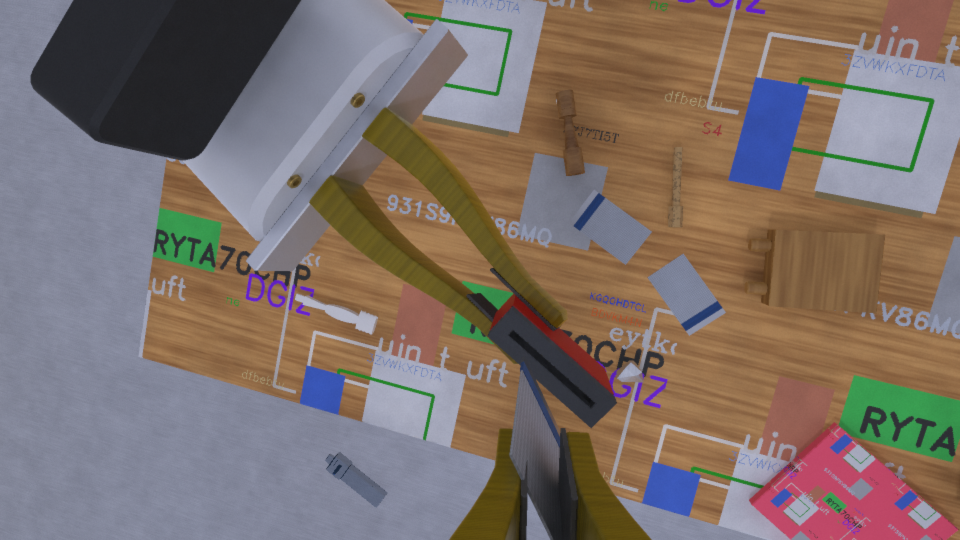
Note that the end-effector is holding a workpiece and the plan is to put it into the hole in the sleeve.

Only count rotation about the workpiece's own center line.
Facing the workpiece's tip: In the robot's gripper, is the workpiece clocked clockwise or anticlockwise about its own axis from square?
clockwise
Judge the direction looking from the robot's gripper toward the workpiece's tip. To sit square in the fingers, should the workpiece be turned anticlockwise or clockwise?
clockwise
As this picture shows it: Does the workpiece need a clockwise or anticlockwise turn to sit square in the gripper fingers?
clockwise
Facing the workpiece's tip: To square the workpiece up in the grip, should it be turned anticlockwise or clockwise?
anticlockwise
